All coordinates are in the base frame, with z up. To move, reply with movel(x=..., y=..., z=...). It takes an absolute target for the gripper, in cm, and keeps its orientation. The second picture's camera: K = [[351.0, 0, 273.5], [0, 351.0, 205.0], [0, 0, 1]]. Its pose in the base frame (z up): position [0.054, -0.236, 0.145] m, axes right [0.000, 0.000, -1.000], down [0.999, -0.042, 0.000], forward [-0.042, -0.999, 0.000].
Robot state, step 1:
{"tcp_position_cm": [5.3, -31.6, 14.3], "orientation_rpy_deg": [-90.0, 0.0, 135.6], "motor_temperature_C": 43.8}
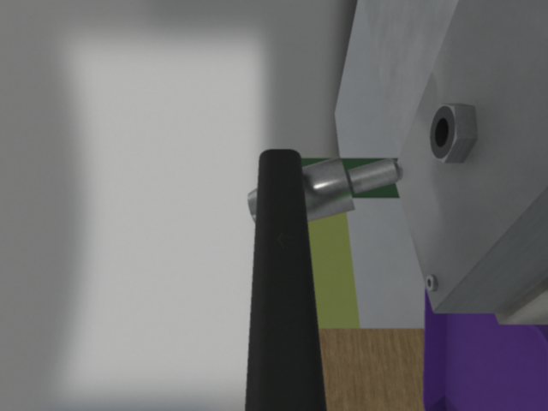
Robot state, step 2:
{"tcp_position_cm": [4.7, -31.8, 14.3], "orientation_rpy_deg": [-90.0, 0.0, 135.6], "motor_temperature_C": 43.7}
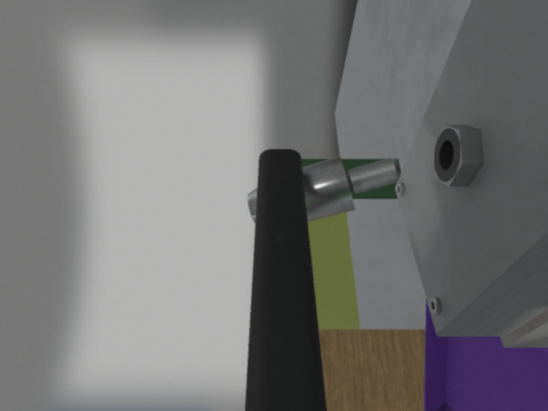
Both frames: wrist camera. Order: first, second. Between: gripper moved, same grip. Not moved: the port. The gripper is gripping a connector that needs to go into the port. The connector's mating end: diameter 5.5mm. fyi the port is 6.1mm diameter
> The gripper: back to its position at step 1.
movel(x=5.3, y=-31.6, z=14.3)

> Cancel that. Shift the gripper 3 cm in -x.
movel(x=1.7, y=-31.8, z=14.3)
